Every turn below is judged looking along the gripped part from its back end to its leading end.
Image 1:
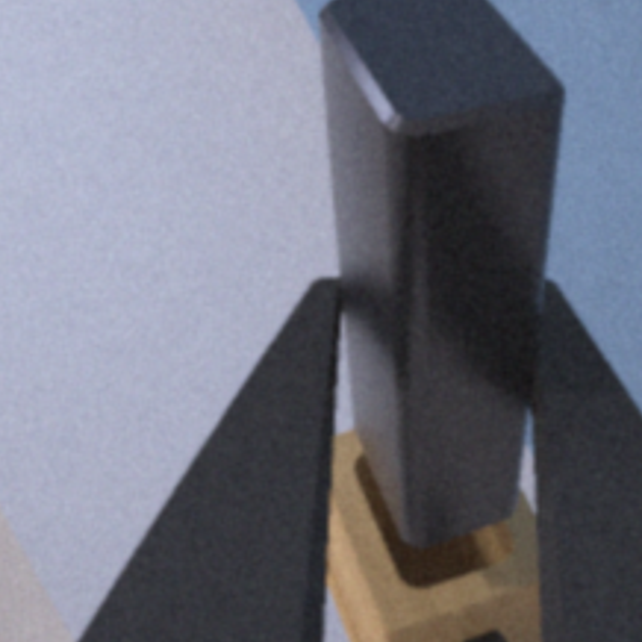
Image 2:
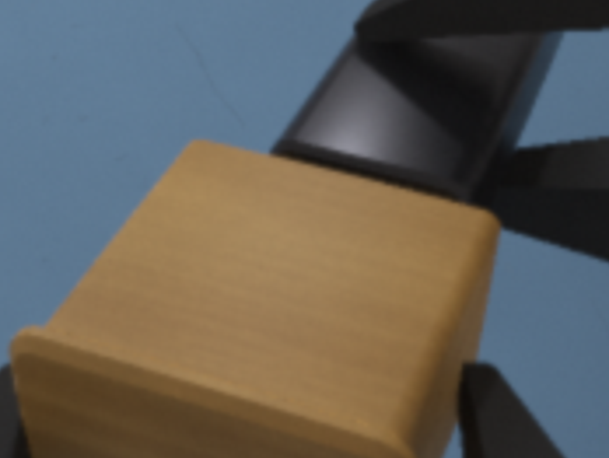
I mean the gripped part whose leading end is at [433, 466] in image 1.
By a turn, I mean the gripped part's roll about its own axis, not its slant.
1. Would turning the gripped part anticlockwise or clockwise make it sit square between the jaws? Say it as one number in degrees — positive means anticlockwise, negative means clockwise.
-22
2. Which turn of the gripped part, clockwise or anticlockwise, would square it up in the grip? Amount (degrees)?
clockwise, 22 degrees
